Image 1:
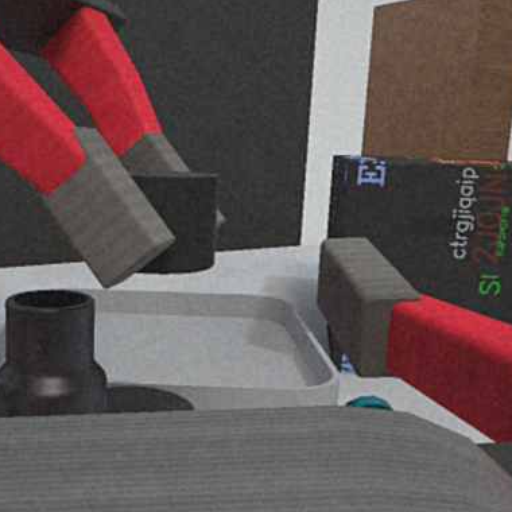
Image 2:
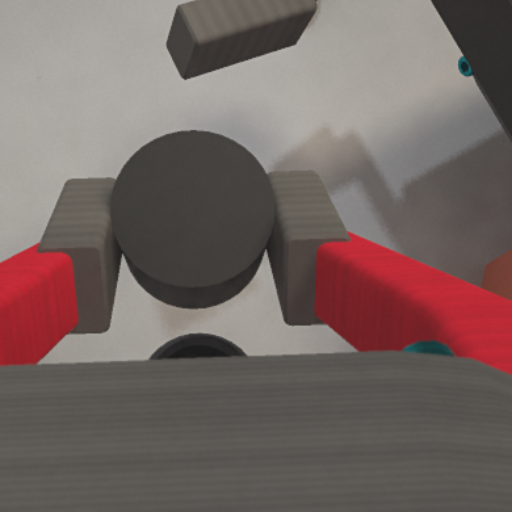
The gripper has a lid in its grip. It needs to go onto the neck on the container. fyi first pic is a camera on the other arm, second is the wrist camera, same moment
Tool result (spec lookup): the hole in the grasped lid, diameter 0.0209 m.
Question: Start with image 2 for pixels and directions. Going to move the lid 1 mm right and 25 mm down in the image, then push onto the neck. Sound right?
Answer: Yes. It's already straight, so go ahead.
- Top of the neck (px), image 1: (50,298)
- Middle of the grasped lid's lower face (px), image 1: (155,262)
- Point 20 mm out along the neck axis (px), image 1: (50,209)
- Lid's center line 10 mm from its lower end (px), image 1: (156,214)
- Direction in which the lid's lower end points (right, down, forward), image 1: [-0.03, 0.98, 0.19]
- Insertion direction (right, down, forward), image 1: [-0.03, 0.98, 0.19]
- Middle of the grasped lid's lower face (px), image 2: (193,238)
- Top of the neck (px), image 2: (199,391)
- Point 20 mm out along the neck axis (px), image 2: (198,383)
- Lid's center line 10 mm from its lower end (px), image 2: (193,222)
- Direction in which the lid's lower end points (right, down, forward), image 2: [0.00, 0.32, 0.95]
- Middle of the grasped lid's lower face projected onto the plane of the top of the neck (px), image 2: (194,253)
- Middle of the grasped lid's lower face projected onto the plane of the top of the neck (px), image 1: (153,312)

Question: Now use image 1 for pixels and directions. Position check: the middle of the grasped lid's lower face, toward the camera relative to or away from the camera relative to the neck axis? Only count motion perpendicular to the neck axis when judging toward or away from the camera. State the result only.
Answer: Toward

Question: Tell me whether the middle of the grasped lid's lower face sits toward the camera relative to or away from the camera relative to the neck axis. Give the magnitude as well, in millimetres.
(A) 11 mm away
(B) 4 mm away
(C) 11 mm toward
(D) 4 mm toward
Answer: C
